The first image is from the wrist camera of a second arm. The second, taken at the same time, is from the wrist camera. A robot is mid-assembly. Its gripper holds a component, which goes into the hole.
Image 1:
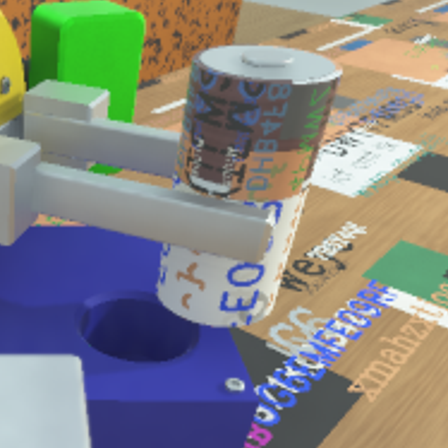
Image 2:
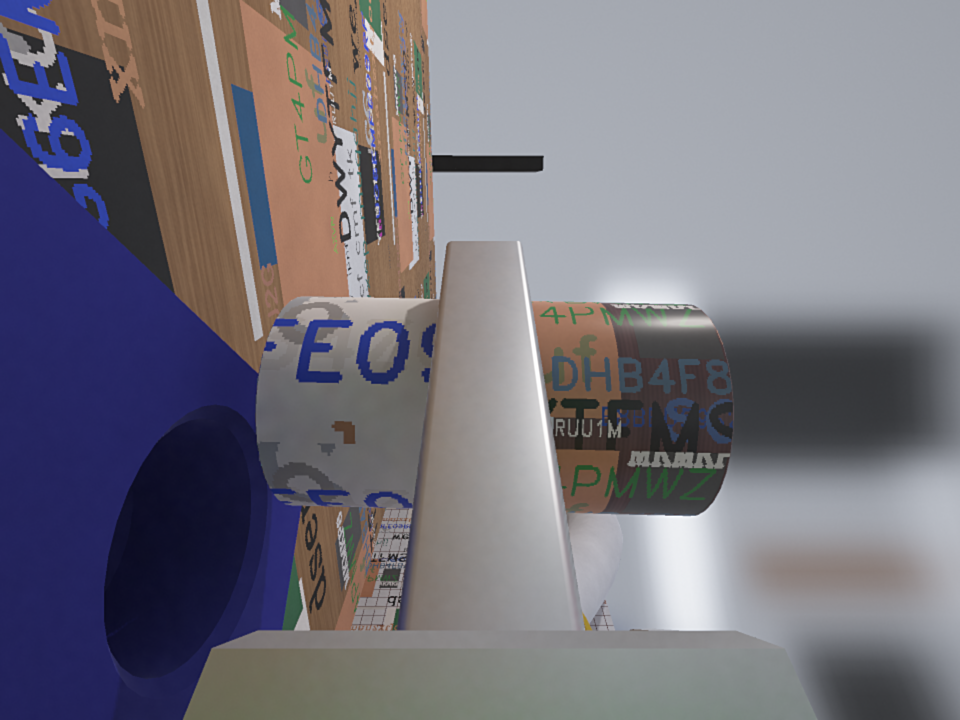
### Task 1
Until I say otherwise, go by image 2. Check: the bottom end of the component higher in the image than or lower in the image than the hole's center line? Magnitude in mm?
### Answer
20.5 mm higher
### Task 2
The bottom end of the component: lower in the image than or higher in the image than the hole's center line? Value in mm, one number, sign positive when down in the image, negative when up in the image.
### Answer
-20.5
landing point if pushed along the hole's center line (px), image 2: [240, 398]
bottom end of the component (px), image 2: [303, 398]
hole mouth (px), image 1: [136, 323]
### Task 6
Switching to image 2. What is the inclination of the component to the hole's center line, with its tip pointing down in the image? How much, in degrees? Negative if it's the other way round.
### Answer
-1.4
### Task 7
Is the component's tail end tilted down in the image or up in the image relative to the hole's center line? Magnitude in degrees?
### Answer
1.4° down
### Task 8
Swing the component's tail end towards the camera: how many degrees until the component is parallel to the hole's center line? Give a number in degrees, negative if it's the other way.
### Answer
-0.7
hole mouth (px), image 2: [208, 536]
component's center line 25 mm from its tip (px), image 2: [457, 402]
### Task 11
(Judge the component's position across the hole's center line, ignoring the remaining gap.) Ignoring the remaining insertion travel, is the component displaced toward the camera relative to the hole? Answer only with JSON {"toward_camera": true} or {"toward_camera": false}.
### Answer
{"toward_camera": false}
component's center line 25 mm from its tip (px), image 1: [232, 212]
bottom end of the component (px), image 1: [214, 295]
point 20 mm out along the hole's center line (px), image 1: [146, 263]
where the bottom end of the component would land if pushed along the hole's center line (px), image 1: [206, 324]
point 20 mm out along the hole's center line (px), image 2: [348, 537]
